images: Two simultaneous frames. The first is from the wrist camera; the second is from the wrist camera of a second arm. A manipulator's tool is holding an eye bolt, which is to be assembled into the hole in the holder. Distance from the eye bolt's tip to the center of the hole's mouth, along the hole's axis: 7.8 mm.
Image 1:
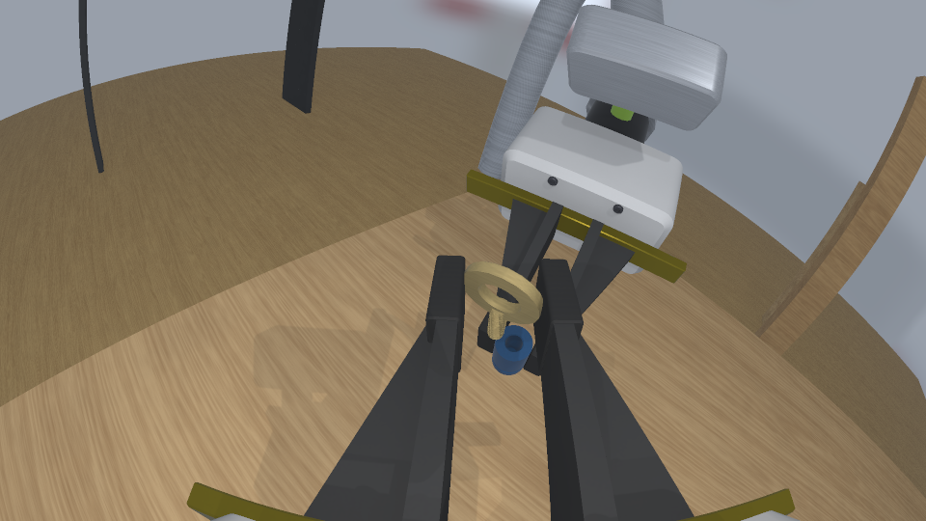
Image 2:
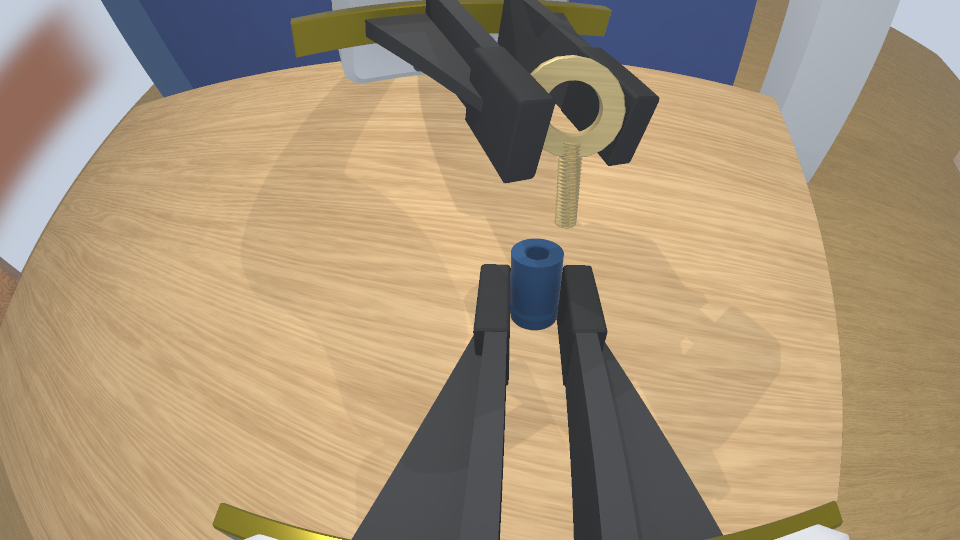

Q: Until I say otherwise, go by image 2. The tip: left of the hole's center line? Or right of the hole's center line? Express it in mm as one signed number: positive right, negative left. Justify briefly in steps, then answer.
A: Tip at (565, 223), hole at (537, 252)
Gap along the axis ≈ 7.8 mm
Pushed straight in, it lands at (563, 248)
Its miss has a component of 25.3 px right
Scale that way ≈ 3.66 px/mm
Offset = 25.3 / 3.66 = 6.9 mm
=> +6.9

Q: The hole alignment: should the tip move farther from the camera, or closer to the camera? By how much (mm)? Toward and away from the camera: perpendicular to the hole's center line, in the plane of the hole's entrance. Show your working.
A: Image 2: tip at (565, 223), hole at (537, 252)
Image 1: tip at (495, 332), hole at (514, 342)
Let g be the gap along the axis, d the offset away from image 2's camera, and s the offset to the right in image 2
s ≈ 6.9 mm
In image 2 it looks 8.1 mm out along the axis: 0.84 g + 0.54 d - 0.02 s = 8.1
In image 1 it looks 1.6 mm out along the axis: 0.33 g - 0.91 d + 0.25 s = 1.6
Solving: g = 7.9 mm, d = 3.0 mm
=> 3.0 mm closer
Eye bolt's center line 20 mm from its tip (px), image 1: (499, 309)
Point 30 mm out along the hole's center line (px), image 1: (524, 311)
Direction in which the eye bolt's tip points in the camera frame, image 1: [0.01, 0.52, 0.85]
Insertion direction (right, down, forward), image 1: [0.01, 0.52, 0.85]
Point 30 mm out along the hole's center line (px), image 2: (541, 144)
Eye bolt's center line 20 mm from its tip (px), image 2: (570, 151)
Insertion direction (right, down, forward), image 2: [0.03, 0.81, 0.58]
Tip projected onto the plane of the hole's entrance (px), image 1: (494, 339)
